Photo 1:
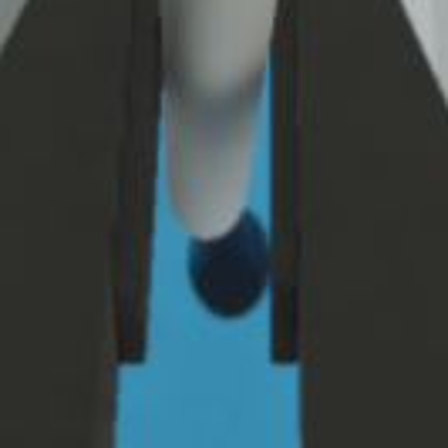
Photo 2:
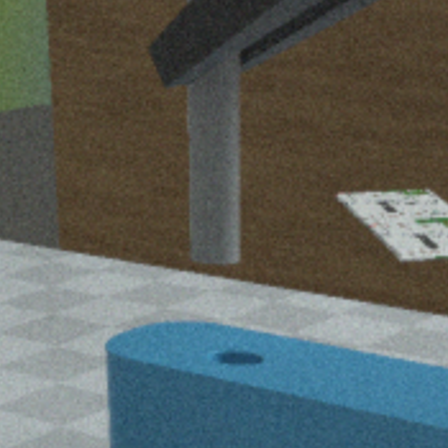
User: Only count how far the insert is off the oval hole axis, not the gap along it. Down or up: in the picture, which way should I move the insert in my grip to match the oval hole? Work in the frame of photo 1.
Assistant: down
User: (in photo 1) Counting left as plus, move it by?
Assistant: -1.7 mm
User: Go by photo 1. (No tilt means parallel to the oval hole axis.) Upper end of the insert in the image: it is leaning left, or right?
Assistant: right
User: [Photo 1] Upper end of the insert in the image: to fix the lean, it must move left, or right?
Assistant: left
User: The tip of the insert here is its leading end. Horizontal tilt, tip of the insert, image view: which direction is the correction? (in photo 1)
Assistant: Right
